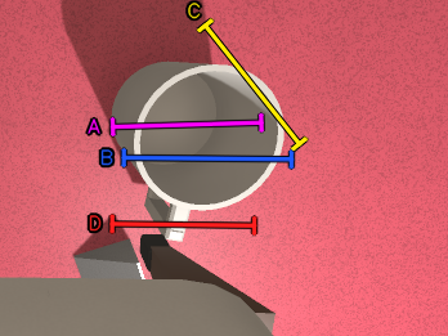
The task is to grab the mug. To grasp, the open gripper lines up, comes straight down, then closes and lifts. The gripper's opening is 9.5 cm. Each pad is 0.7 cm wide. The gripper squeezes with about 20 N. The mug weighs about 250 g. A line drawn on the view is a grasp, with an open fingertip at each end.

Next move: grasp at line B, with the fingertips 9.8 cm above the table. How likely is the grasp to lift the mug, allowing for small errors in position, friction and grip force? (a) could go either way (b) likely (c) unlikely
c
